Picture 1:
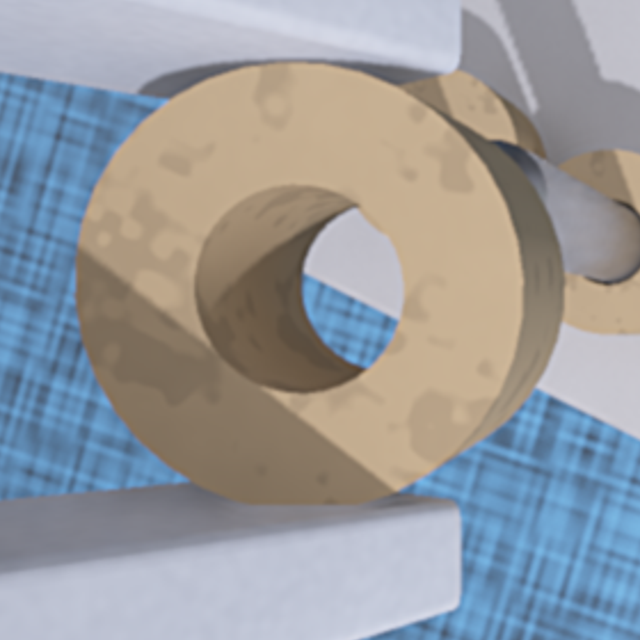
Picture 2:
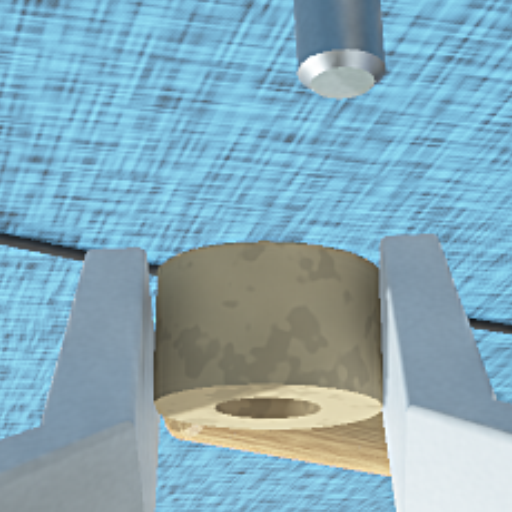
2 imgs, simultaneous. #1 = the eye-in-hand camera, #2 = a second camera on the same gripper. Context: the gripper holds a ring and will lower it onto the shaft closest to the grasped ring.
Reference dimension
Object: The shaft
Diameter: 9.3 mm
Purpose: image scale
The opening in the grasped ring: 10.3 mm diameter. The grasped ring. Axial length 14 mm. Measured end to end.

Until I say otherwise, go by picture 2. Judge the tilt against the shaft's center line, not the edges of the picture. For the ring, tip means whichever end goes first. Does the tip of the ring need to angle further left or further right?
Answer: Further left
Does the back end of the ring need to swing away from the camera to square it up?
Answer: No
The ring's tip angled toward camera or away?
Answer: toward
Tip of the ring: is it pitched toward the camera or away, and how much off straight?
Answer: Toward, 6°
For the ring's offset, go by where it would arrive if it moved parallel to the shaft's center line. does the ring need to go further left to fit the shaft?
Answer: no
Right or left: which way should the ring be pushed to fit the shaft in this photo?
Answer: It should be pushed to the right.
